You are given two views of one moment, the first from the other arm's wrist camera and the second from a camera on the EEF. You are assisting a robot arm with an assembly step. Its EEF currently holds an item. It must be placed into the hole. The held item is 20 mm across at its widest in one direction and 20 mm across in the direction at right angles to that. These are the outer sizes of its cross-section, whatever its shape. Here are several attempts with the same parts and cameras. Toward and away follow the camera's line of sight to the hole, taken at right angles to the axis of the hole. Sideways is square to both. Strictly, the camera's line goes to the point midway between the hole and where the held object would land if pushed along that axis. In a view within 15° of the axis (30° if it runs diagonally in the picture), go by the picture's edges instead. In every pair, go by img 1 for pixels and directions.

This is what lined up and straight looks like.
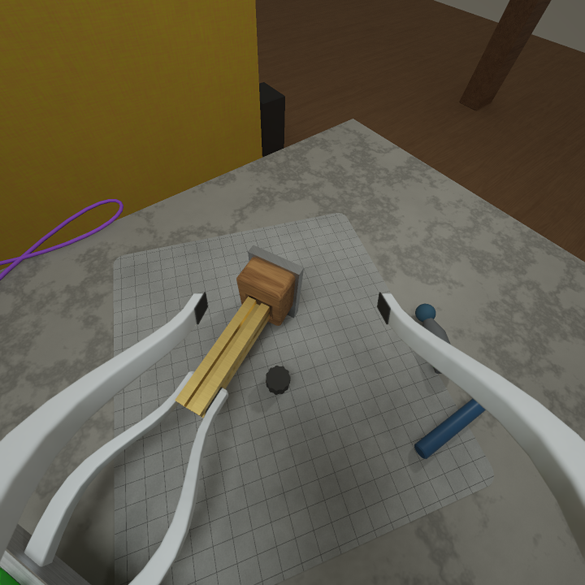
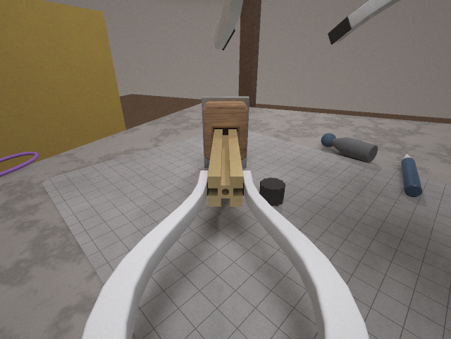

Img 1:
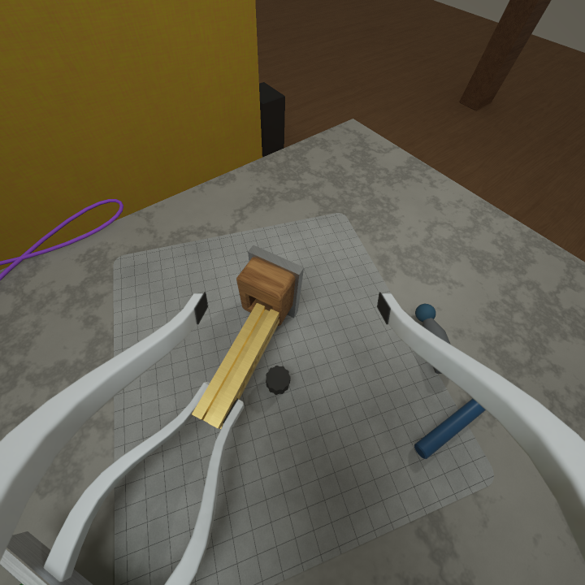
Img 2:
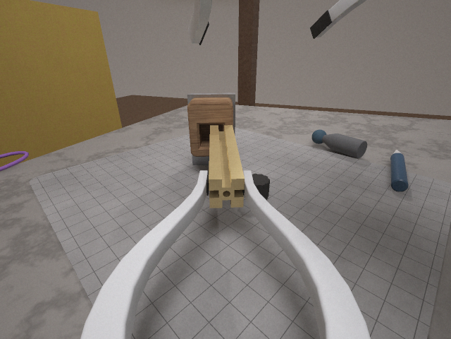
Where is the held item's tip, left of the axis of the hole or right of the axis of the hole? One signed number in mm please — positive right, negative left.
9

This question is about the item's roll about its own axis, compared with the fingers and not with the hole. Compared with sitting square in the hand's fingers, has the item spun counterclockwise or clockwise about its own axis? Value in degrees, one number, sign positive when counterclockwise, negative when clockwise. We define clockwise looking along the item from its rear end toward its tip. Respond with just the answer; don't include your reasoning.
0

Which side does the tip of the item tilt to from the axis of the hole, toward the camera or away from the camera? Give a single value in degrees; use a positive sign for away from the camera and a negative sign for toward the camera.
-2

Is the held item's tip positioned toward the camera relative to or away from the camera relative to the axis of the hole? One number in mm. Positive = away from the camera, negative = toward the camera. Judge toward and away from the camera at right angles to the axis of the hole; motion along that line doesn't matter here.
-4

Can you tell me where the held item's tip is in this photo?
[268, 312]

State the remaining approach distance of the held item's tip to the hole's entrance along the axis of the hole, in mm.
1 mm

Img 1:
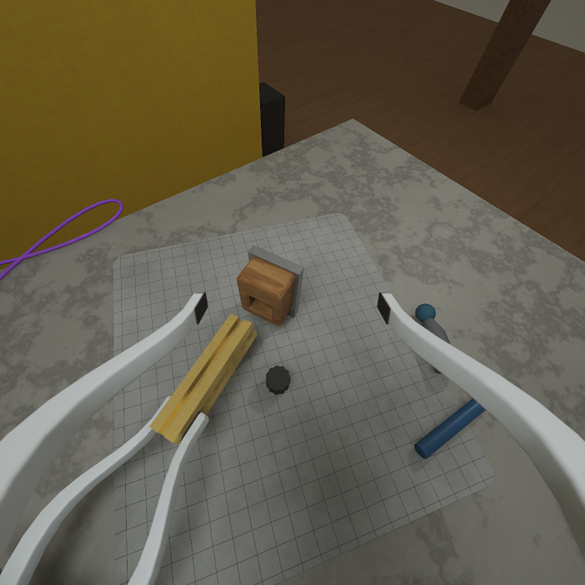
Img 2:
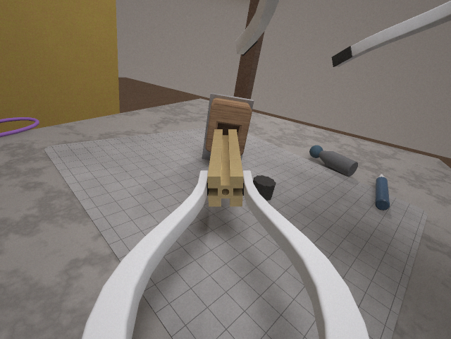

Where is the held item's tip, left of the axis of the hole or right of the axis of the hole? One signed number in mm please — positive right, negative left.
-3

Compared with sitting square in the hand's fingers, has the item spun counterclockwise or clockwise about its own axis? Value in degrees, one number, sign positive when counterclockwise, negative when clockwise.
0

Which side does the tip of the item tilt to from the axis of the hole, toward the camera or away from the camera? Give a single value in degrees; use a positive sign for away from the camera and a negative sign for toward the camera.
0

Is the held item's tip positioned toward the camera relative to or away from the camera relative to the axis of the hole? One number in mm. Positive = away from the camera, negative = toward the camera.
-1

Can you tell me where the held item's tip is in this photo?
[244, 324]

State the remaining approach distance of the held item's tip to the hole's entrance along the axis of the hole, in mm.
20 mm

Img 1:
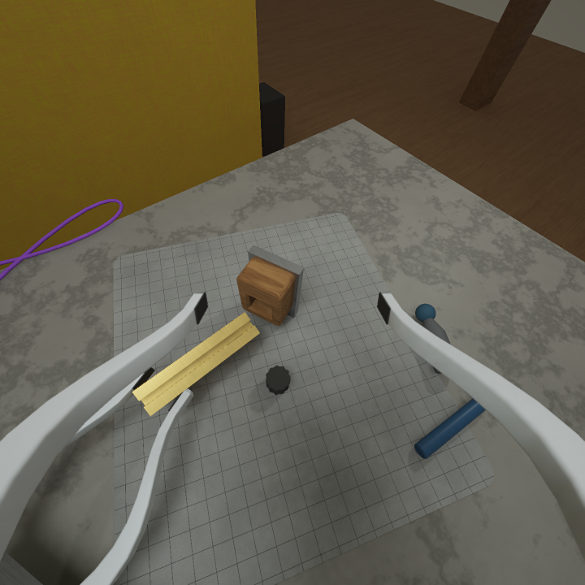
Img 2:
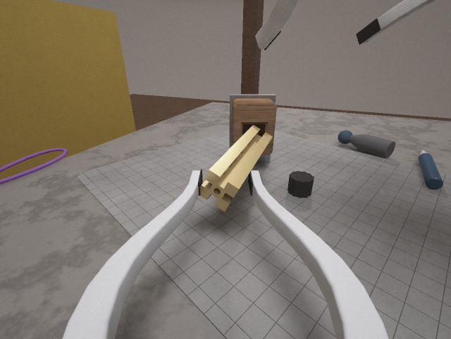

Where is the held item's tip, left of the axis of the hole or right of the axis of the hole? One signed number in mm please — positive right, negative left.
1

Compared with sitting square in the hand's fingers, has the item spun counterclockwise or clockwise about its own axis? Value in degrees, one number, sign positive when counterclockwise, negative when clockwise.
-26

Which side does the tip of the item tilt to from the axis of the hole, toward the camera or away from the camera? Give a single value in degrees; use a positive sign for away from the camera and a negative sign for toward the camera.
-8

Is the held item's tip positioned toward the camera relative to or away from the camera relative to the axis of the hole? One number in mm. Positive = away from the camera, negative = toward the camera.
-2

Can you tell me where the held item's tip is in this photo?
[250, 323]

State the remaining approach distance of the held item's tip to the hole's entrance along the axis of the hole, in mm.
17 mm

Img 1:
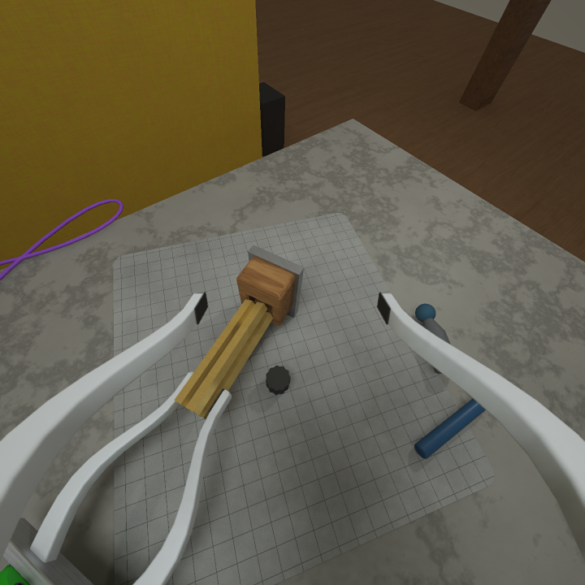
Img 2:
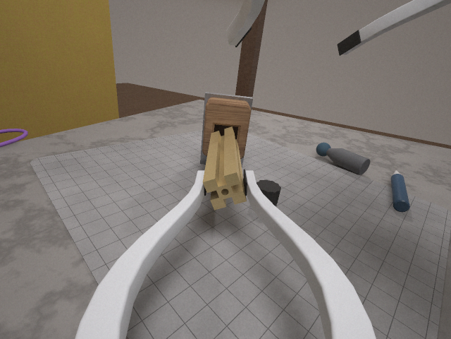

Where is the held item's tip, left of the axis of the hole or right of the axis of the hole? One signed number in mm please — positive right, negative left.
1

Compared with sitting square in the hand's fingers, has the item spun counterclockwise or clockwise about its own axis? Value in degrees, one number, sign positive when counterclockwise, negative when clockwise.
18

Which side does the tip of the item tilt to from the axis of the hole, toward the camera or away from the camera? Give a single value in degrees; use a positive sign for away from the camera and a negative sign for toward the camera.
0

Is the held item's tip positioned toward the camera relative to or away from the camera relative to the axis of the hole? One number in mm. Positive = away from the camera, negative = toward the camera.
2

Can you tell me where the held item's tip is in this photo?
[259, 308]

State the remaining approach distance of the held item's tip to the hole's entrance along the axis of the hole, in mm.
0 mm

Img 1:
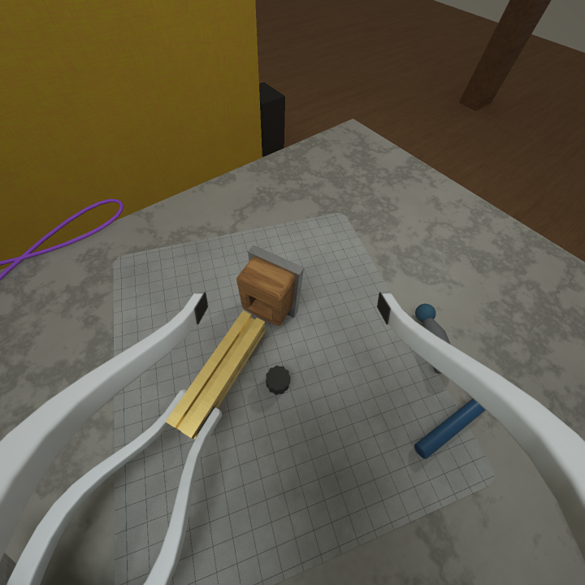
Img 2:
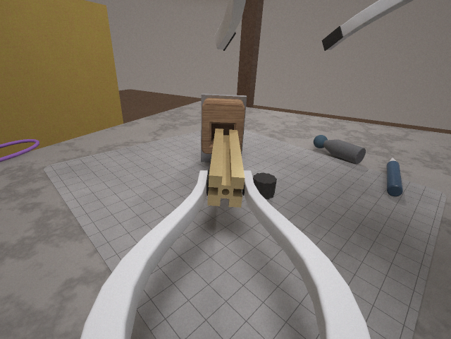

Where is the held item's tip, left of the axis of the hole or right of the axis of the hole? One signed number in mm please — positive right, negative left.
3

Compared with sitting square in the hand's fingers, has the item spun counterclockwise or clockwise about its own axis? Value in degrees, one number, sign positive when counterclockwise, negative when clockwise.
-4

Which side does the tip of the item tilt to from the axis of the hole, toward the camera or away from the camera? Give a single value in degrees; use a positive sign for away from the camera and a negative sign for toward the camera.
0

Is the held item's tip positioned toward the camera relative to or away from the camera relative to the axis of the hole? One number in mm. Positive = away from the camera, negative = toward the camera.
-1

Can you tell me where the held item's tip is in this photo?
[254, 321]

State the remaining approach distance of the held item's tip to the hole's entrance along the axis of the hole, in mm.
13 mm
